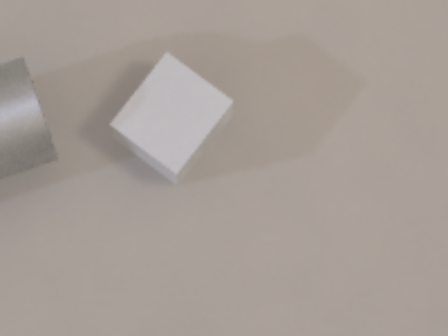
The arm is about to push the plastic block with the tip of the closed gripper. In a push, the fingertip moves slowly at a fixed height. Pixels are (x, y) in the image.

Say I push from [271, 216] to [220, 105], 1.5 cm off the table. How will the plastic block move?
It slides, and turns counterclockwise by about 25° (seen from above).
